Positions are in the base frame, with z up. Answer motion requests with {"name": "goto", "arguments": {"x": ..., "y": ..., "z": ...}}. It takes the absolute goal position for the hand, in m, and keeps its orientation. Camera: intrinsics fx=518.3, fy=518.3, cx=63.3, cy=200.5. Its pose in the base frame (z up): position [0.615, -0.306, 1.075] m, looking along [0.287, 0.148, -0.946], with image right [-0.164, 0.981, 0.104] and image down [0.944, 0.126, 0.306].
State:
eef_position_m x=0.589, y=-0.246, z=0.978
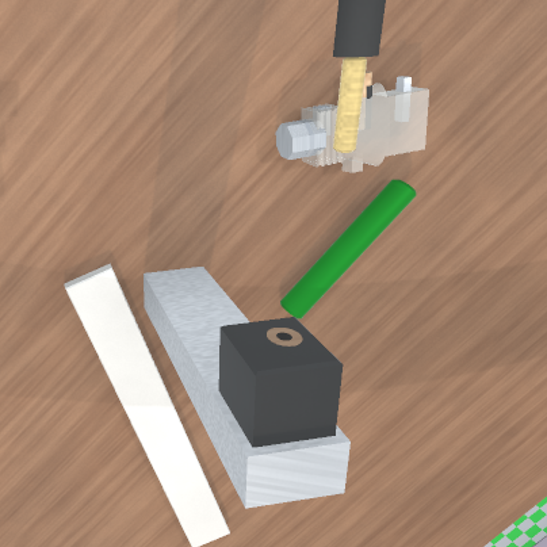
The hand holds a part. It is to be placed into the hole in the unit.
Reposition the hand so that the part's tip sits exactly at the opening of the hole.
{"name": "goto", "arguments": {"x": 0.647, "y": -0.225, "z": 0.950}}

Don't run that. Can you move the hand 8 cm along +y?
{"name": "goto", "arguments": {"x": 0.589, "y": -0.166, "z": 0.978}}
